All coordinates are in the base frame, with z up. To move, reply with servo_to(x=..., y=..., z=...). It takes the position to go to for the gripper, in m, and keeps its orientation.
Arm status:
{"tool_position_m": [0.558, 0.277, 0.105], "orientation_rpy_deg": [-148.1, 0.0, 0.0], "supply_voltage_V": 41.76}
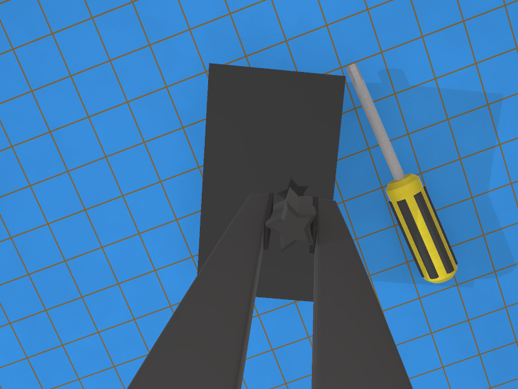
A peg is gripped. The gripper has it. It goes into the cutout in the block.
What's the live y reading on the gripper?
0.277 m

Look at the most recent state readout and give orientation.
[-148.1, 0.0, 0.0]
